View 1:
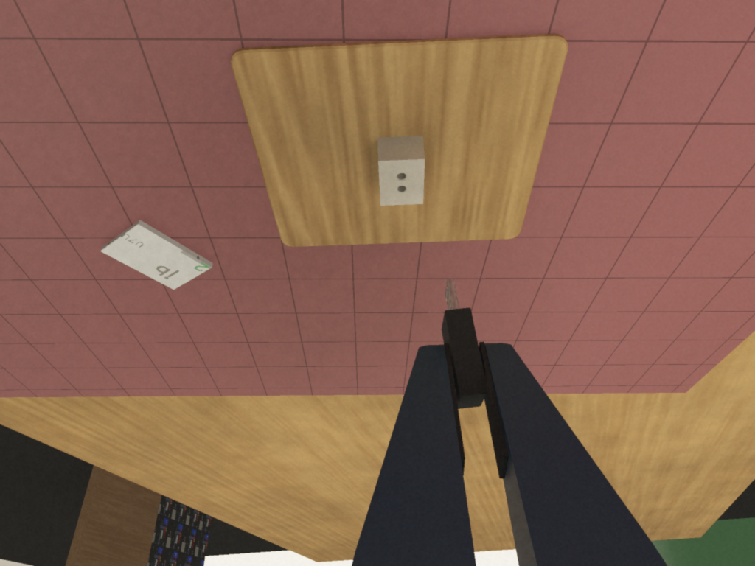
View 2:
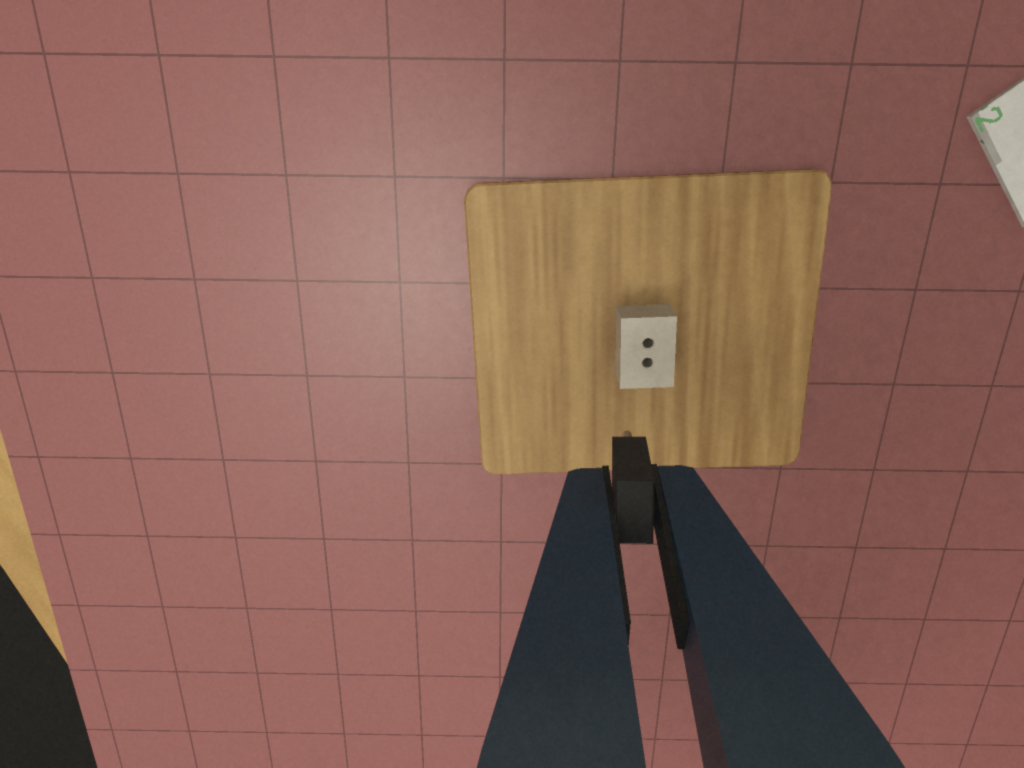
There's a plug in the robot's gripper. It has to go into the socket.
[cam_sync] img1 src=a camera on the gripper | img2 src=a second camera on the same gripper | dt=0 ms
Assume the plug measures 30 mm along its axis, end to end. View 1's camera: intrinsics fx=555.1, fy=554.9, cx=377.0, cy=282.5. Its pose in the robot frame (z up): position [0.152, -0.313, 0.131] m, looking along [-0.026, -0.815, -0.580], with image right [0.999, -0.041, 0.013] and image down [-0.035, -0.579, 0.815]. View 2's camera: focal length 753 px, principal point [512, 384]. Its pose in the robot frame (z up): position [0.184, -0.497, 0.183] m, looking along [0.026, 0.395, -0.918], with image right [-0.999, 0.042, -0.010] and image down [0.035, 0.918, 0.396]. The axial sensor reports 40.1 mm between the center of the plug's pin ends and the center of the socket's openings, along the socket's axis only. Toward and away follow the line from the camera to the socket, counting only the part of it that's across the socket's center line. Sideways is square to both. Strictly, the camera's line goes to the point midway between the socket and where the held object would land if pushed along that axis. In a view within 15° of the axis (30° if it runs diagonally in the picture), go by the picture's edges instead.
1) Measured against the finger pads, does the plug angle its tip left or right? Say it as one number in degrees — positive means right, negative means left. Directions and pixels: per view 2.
5
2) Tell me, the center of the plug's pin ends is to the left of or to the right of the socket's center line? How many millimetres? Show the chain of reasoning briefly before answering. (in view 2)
Tip at [626, 447], socket at [647, 353]
Gap along the axis ≈ 40.1 mm
Pushed straight in, it lands at [605, 370]
Its miss has a component of 45.6 px left
Scale that way ≈ 4.16 px/mm
Offset = 45.6 / 4.16 = 11.0 mm
Answer: 11.0 mm left
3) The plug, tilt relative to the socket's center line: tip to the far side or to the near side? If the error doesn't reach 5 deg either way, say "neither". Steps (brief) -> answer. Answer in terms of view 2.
If it were straight, the plug would be seen about 29° from end-on
It's seen about 20° from end-on
Its rear end leans 29 - 20 = 9° to the near side, so its tip points to the far side
Answer: far side
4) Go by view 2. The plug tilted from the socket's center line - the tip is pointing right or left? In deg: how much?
2 deg right
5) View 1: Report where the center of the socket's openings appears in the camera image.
[401, 183]
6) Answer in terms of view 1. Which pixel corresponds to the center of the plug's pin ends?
[449, 285]
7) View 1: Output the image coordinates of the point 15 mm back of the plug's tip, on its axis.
[459, 341]
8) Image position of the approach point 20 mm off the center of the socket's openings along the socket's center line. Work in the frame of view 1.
[404, 235]
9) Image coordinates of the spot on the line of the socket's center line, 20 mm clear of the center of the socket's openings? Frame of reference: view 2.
[662, 386]
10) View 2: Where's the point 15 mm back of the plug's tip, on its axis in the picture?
[630, 477]
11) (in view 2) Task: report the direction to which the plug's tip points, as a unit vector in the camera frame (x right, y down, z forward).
[0.10, -0.27, 0.96]
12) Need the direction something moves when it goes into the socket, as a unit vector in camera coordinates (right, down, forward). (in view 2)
[0.01, -0.40, 0.92]
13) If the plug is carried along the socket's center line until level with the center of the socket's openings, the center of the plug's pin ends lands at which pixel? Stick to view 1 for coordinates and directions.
[436, 172]
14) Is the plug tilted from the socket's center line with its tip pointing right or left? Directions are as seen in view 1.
left
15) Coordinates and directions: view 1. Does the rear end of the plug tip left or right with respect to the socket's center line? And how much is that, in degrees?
4 deg right
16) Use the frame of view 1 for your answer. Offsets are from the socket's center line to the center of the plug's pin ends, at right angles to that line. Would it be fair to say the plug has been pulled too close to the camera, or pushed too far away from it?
pulled
